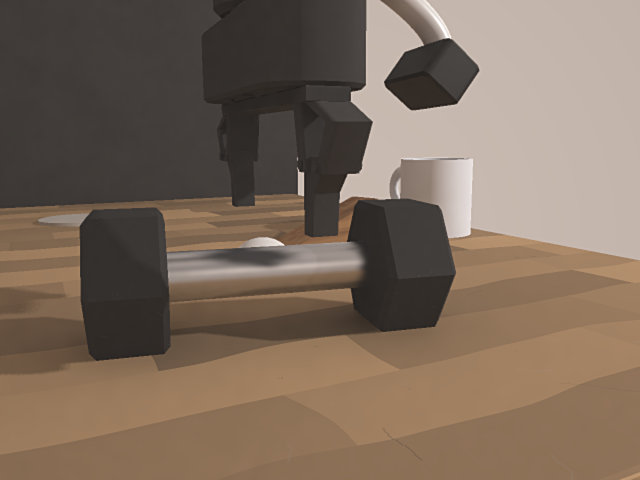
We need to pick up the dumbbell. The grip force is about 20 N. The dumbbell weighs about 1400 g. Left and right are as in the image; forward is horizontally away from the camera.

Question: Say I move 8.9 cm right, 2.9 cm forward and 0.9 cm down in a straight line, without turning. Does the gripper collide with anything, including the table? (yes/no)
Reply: no
